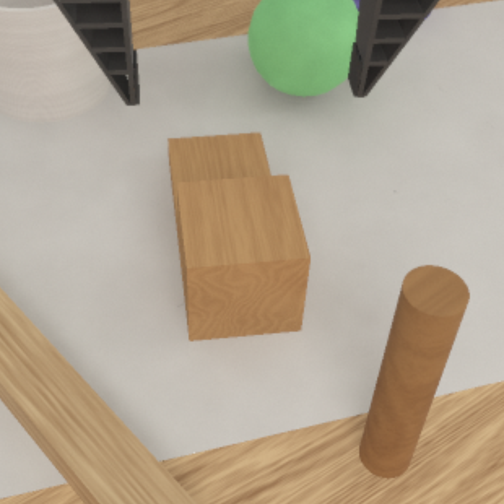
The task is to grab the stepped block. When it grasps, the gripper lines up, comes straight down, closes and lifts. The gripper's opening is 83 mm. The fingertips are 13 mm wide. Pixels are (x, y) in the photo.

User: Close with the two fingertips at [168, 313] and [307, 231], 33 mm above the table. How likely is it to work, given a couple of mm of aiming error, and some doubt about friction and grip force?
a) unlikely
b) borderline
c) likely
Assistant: b
